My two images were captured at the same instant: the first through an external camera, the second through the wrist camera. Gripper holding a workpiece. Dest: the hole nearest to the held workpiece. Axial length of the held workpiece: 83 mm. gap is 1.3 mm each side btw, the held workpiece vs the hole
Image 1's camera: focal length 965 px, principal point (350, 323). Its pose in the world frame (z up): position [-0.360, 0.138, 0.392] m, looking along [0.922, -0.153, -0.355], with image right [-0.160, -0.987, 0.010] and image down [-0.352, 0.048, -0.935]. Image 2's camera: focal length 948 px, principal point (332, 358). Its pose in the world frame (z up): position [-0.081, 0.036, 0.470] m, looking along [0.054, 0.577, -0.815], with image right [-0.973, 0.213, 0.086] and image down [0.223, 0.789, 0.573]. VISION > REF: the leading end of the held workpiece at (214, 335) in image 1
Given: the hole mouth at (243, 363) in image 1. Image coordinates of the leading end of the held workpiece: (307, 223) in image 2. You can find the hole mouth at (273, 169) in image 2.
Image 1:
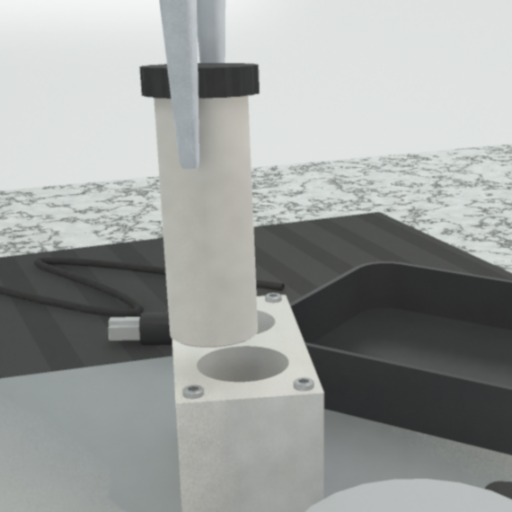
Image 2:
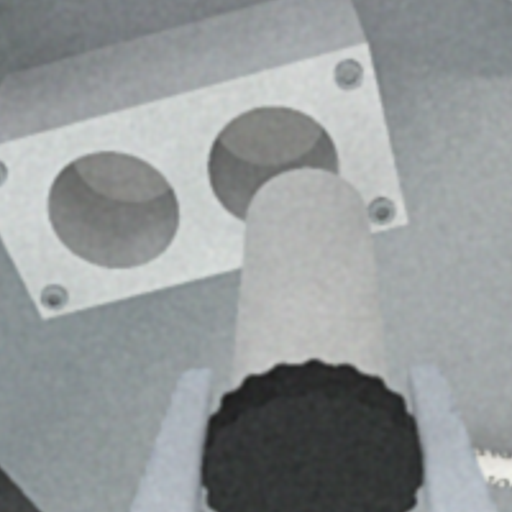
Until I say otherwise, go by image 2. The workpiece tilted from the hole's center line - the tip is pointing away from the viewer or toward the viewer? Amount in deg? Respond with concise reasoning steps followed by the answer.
If it were straight, the workpiece would be seen about 27° from end-on
It's seen about 28° from end-on
Its rear end leans 28 - 27 = 1° away from the viewer, so its tip points toward the viewer
So: 1° toward
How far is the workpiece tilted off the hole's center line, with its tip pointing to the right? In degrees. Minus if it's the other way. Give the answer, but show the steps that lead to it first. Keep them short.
Tip at (307, 223)
50 mm back along its center line: (310, 354)
If it were straight, that would be at (325, 348)
The difference has a component of 15.9 px to the left
At about 5.49 px/mm, that's 15.9 / 5.49 = 2.9 mm
Its rear end leans asin(2.9 / 50) = 3° that way, so its tip points to the right
So: 3
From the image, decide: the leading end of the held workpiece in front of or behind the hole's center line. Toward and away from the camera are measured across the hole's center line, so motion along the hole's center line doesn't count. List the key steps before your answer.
Image 2: tip at (307, 223), hole at (273, 169)
Image 1: tip at (214, 335), hole at (243, 363)
Let g be the gap along the axis, d the offset away from image 2's camera, and s the offset to the right in image 2
s ≈ 6.3 mm
In image 2 it looks 12.3 mm out along the axis: 0.4 g + 0.91 d - 0.03 s = 12.3
In image 1 it looks 9.3 mm out along the axis: 0.92 g + 0.04 d - 0.39 s = 9.3
Solving: g = 12.4 mm, d = 8.3 mm
So: Behind
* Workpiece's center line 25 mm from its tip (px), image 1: (210, 258)
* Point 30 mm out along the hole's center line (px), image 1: (240, 276)
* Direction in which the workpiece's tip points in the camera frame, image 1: [0.01, 0.95, 0.30]
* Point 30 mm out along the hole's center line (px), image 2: (279, 229)
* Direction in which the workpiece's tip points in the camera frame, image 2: [-0.03, -0.59, 0.80]
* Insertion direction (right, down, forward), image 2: [-0.09, -0.57, 0.81]
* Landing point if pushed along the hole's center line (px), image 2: (304, 198)
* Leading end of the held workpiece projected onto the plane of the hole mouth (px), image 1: (216, 370)
